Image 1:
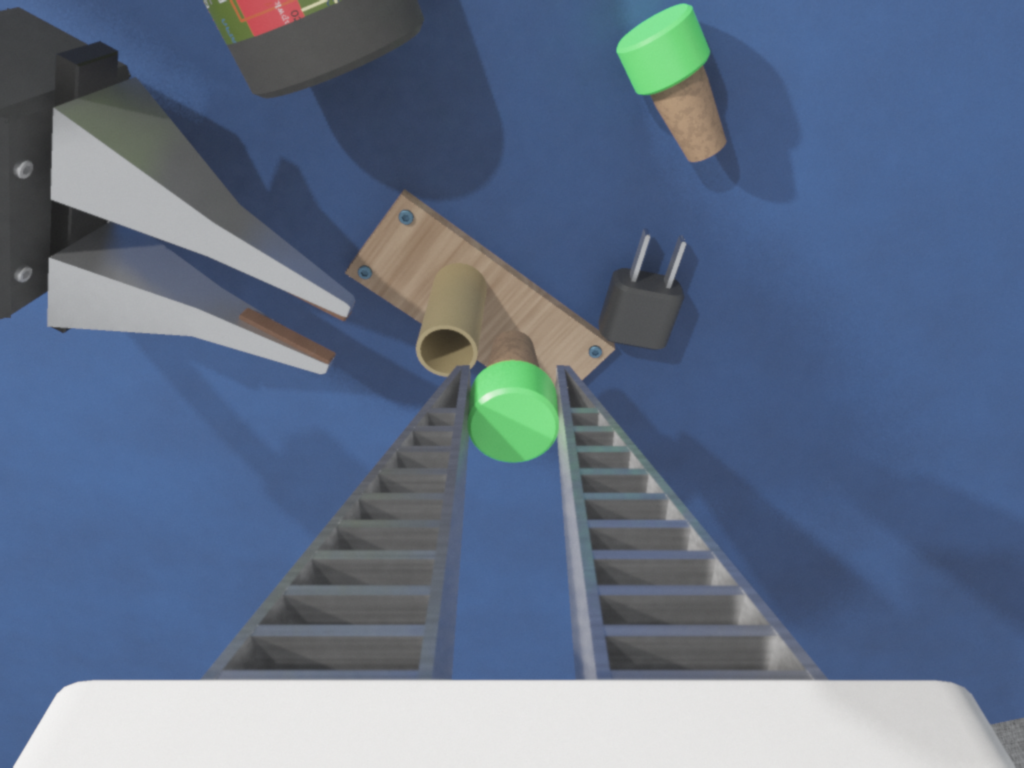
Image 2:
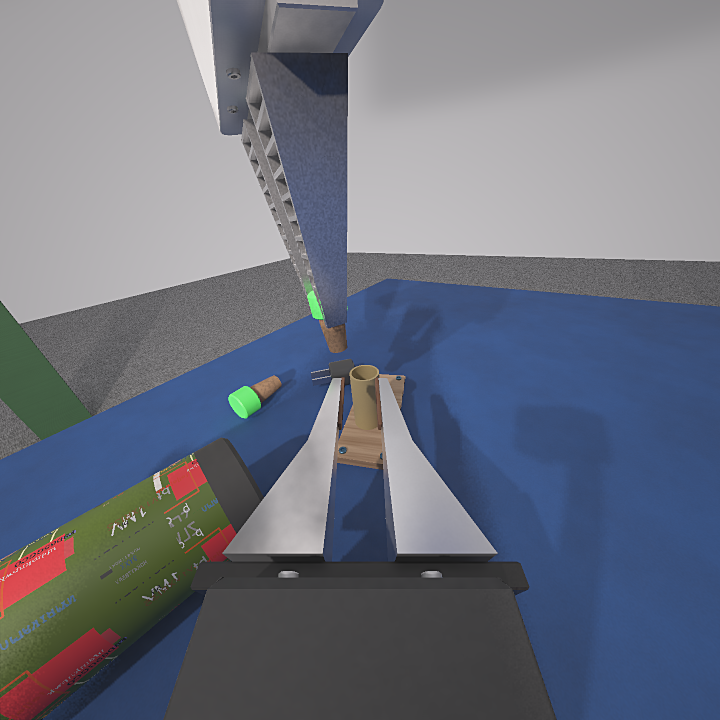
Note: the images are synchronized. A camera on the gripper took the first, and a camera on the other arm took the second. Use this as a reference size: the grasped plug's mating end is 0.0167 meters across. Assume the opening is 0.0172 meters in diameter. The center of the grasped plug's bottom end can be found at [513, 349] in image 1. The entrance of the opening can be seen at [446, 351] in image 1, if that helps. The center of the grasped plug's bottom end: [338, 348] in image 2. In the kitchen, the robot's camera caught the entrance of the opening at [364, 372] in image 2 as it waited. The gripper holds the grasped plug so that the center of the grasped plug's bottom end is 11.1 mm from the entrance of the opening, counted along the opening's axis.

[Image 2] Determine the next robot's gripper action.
Tilt the grasped plug's tail end 5° to the right, pivoting on its tip. Shift the grasped plug 15.7 mm to the right and 17.5 mm nearer to the camera. Then guide it straight in.

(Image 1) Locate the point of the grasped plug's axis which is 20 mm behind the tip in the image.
[513, 384]

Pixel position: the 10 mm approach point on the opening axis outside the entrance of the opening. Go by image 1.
[443, 369]

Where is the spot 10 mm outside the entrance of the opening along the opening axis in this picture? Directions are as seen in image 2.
[363, 359]

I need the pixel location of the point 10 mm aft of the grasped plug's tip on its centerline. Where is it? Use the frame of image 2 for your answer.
[335, 335]

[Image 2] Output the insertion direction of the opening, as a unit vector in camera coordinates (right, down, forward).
[0.08, 0.86, 0.51]

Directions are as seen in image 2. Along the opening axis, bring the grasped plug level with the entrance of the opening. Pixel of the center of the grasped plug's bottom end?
[340, 361]

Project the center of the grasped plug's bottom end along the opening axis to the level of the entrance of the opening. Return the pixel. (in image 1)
[514, 329]

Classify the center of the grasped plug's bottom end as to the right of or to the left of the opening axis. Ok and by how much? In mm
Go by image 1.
20.3 mm right
